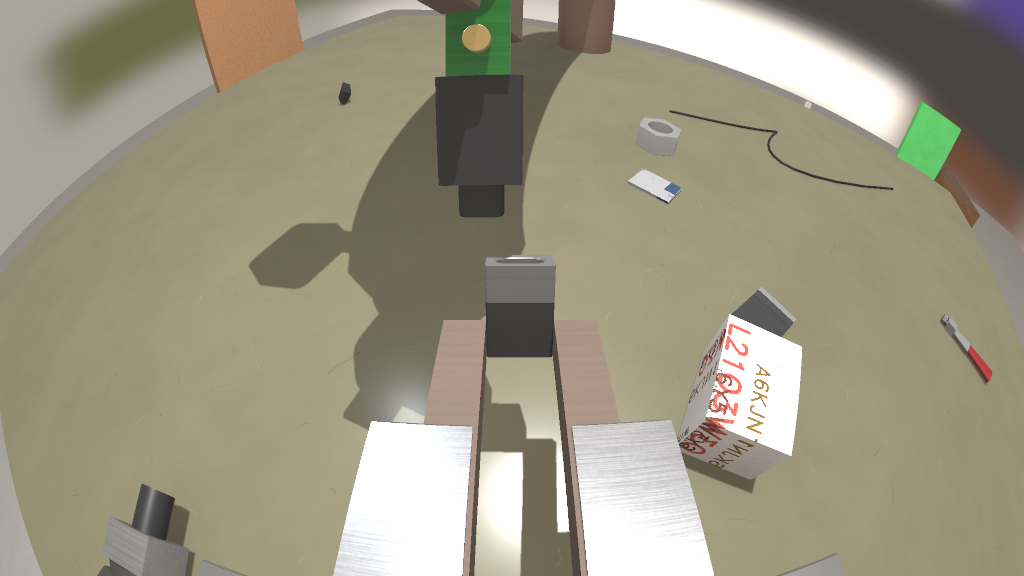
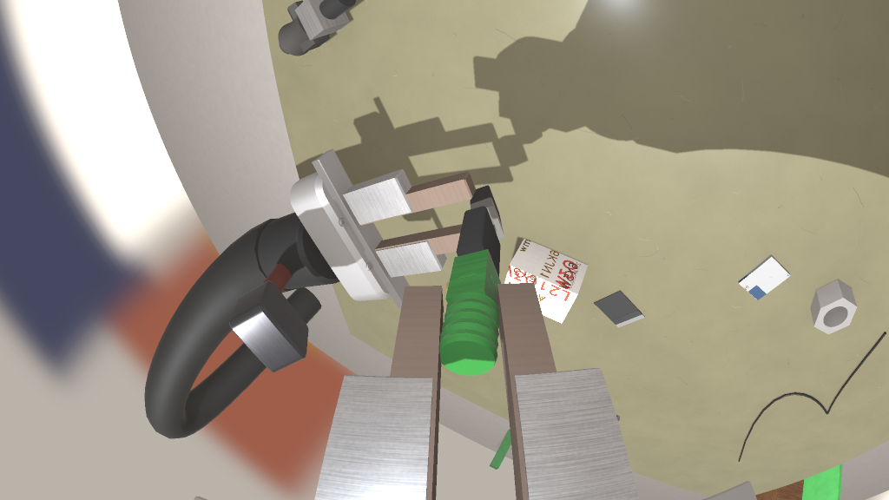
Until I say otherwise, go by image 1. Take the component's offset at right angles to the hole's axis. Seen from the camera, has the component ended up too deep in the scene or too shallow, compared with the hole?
Too deep

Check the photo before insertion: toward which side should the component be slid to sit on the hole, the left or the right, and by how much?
The right, 9.8 mm

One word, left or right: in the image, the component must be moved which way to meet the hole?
right

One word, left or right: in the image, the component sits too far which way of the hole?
left

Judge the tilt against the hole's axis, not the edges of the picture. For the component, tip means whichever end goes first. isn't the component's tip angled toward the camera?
no

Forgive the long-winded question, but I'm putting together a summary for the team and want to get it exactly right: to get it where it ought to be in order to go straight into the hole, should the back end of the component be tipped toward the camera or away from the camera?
Away

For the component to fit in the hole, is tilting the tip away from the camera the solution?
No
